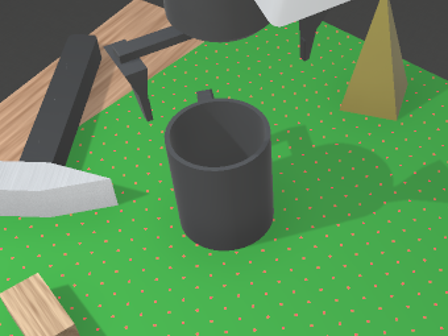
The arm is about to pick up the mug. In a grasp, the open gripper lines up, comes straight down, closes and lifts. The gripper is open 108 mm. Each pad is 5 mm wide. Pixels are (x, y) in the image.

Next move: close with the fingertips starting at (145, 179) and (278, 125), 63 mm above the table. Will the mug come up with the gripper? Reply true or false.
true
